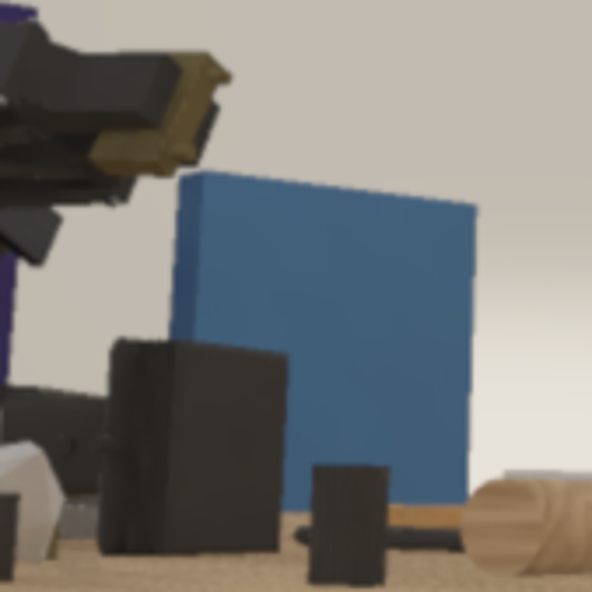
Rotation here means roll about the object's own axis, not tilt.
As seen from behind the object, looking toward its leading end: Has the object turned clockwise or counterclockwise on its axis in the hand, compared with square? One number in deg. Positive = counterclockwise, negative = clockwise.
0
